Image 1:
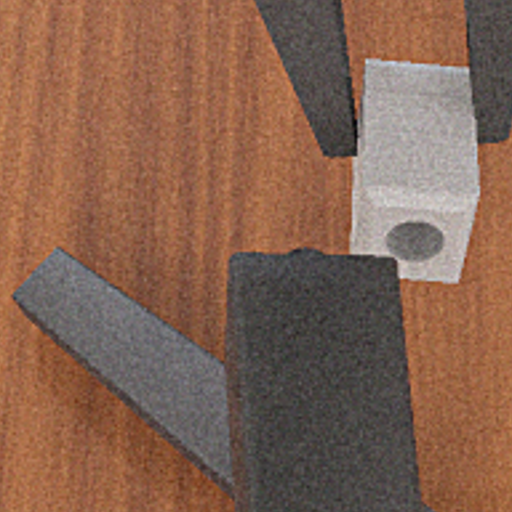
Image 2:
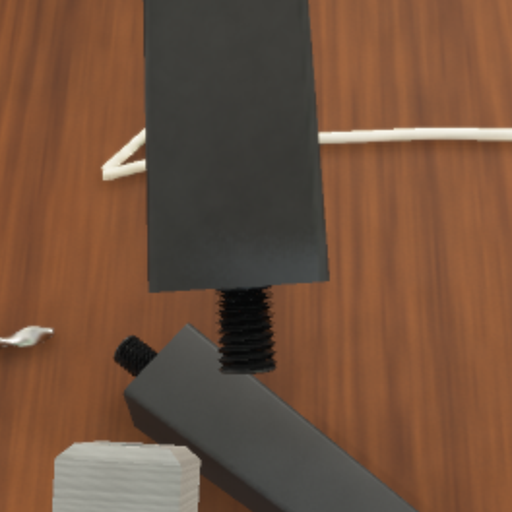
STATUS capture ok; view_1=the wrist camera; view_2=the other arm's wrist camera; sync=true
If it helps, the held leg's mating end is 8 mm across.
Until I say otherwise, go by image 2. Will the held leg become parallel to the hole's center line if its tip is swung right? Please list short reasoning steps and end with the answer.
Tip at [247, 370]
30 mm back along its center line: [236, 139]
If it were straight, that would be at [259, 147]
The difference has a component of 25.6 px left
At about 7.65 px/mm, that's 25.6 / 7.65 = 3.3 mm
Its back end leans asin(3.3 / 30) = 6° that way, so its tip points right
Answer: no
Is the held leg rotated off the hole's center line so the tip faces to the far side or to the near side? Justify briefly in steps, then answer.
If it were straight, the held leg would be seen about 93° from end-on
It's seen about 83° from end-on
Its back end leans 93 - 83 = 10° to the near side, so its tip points to the far side
Answer: far side
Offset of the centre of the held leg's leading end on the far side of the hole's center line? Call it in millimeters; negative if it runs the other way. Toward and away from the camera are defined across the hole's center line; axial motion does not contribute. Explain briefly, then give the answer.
Image 2: tip at [247, 370], hole at [130, 444]
Image 1: tip at [304, 268], hole at [414, 241]
Let g be the gap along the axis, d the offset away from image 2's camera, and s the offset to the right in image 2
s ≈ 15.7 mm
In image 2 it looks 10.8 mm out along the axis: 1.0 g + 0.04 d = 10.8
In image 1 it looks 3.5 mm out along the axis: 0.72 g + 0.69 d = 3.5
Solving: g = 11.1 mm, d = -6.5 mm
Answer: -6.5
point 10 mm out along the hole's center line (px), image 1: [415, 291]
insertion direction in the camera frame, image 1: [0.02, -0.78, 0.63]
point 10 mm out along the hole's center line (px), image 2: [133, 375]
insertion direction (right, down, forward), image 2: [-0.05, 1.00, 0.01]
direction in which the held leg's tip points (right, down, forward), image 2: [0.07, 0.98, 0.17]
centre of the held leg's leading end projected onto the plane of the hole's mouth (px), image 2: [243, 452]
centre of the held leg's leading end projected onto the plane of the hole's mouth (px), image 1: [307, 213]
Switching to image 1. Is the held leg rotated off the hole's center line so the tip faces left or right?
left
